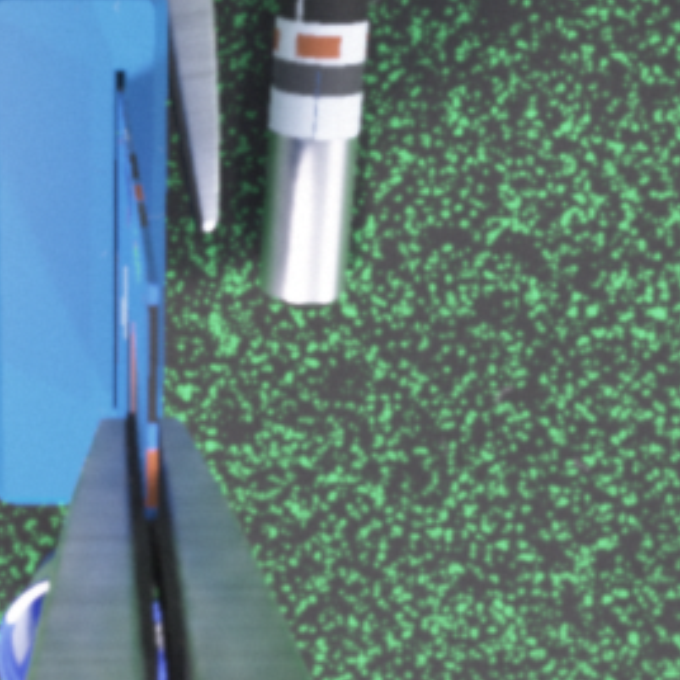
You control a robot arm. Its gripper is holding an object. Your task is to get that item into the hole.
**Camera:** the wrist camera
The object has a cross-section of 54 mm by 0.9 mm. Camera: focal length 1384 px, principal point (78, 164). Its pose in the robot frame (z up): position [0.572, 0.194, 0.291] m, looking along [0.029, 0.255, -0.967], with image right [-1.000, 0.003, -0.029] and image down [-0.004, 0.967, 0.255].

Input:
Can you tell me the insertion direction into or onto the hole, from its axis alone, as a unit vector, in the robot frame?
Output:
[0.03, 0.00, -1.00]

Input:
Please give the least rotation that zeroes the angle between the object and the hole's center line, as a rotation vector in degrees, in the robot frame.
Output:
[0, 0, 0]

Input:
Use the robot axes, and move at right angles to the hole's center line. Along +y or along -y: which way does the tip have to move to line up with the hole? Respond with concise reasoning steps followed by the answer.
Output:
Move right ≈ 0.2 mm, along [-0.99, -0.11, -0.03]
Move farther from the camera ≈ -1.6 mm, along [-0.10, 0.99, -0.01]
y: 0.2 × -0.11 + -1.6 × 0.99 = -1.6 mm
Answer: -y

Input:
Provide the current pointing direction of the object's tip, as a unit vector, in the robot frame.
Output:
[0.03, 0.00, -1.00]

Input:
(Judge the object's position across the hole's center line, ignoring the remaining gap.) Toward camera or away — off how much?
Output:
1.6 mm away from the camera.

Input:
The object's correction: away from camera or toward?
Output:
Toward the camera.
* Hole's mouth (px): (119, 244)
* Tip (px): (120, 259)
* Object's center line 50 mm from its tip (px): (134, 396)
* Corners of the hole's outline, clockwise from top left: (115, 75), (125, 75), (123, 403), (114, 403)
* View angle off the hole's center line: 18°
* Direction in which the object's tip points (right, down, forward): [0.00, -0.26, 0.97]
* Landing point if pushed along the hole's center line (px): (119, 254)
